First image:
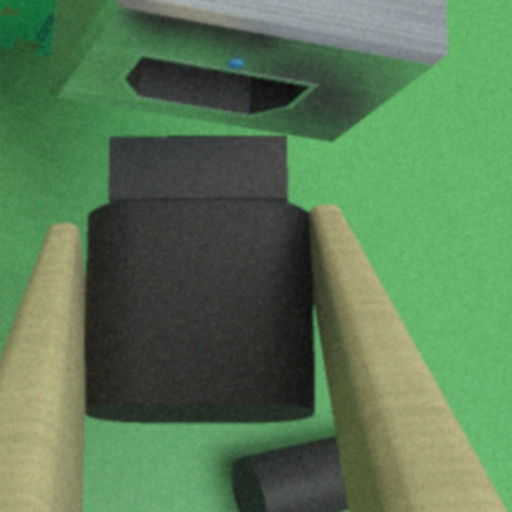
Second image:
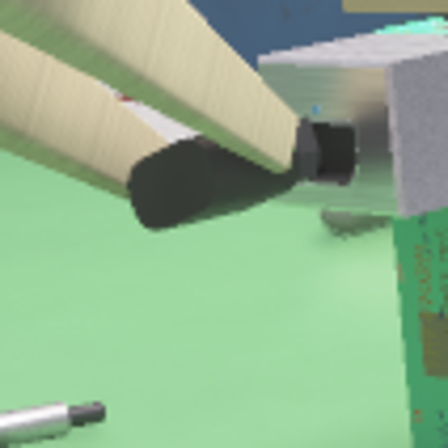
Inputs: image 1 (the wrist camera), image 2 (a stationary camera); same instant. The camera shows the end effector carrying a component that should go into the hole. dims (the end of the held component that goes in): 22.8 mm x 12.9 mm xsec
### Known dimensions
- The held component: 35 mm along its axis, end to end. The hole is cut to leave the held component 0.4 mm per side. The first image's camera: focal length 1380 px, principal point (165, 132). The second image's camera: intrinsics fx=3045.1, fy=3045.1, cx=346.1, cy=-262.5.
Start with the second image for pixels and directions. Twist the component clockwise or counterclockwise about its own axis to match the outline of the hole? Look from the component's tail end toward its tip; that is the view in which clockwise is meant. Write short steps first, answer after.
Across its tip, its midline runs from (276, 131) to (294, 187)
Matched to the hole, that would run from (283, 130) to (288, 188)
So it's rolled about 20° counterclockwise
So: clockwise

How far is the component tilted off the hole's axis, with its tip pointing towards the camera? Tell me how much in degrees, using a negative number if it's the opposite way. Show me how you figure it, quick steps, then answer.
If it were straight, the component would be seen about 49° from end-on
It's seen about 47° from end-on
Its tail end leans 49 - 47 = 2° towards the camera, so its tip points away from the camera
So: -2

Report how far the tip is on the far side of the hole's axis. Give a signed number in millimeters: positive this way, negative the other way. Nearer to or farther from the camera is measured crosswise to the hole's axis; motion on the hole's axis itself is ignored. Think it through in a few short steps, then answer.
The second image: tip at (285, 159), hole at (320, 153)
The first image: tip at (198, 151), hole at (210, 89)
Let g be the gap along the axis, d the offset away from the second image's camera, and s the offset downward in the second image
s ≈ -0.5 mm
In the second image it looks 7.8 mm out along the axis: 0.75 g + 0.66 d = 7.8
In the first image it looks -1.2 mm across the axis (right is positive): -0.99 d - 0.11 s = -1.2
Solving: g = 9.3 mm, d = 1.3 mm
So: 1.3

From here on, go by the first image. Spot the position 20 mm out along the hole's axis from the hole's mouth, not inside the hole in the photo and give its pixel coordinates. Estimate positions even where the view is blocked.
(204, 230)

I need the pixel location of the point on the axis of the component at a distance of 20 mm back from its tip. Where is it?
(199, 299)

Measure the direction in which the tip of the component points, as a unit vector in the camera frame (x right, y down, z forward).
[0.01, -0.94, 0.35]

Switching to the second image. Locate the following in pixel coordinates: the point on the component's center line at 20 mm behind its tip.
(220, 174)

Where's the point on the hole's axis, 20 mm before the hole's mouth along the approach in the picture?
(253, 168)

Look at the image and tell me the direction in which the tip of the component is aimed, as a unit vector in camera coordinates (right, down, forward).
[0.70, -0.06, 0.72]

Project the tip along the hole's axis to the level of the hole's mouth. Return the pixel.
(316, 152)

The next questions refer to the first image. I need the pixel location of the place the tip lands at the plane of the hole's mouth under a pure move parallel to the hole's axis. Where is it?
(202, 87)

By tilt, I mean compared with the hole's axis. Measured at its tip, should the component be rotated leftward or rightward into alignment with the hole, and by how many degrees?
Rightward, 3°

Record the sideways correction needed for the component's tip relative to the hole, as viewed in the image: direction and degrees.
Right, 3°
